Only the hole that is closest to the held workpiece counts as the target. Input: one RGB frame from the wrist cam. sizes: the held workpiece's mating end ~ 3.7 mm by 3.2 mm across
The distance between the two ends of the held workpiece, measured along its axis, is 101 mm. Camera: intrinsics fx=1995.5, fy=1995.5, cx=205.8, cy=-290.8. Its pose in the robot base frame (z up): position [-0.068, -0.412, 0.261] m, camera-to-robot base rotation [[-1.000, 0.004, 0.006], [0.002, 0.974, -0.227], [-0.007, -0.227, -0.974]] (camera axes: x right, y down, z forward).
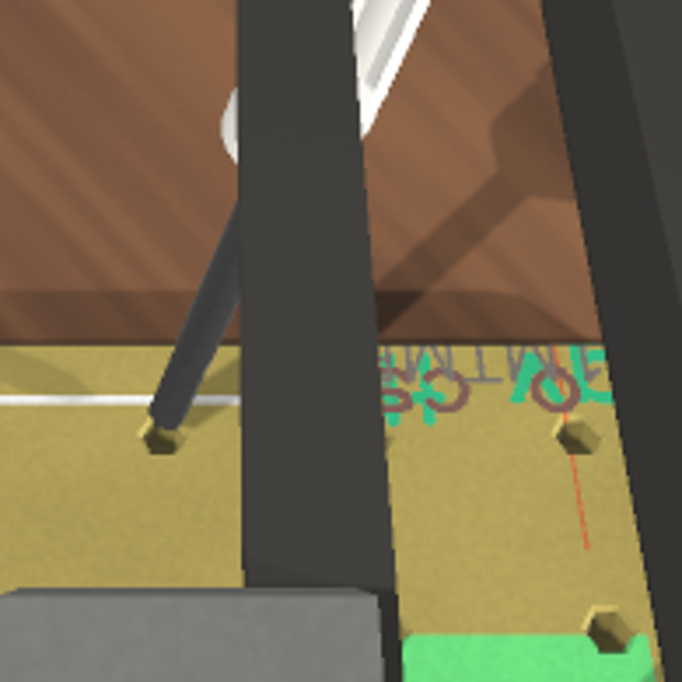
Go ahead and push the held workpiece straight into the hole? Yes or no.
No. Tilt the held workpiece's rear end 16 degrees to the left, pivoting on its leading end. Then guide it straight in.

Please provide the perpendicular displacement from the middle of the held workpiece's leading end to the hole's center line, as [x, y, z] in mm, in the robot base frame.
[0.3, 0.4, 0.3]

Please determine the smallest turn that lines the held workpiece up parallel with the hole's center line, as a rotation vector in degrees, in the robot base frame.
[-2, 12, 11]

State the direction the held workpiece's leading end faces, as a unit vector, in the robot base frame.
[0.28, 0.65, -0.71]

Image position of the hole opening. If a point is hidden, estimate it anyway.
(163, 434)

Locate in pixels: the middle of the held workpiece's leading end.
(165, 416)

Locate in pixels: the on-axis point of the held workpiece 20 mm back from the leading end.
(224, 281)

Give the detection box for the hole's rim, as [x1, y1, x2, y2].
[143, 418, 183, 451]

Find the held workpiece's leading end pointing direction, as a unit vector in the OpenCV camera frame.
[-0.27, 0.79, 0.55]

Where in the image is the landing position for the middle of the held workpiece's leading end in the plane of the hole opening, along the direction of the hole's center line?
(166, 430)
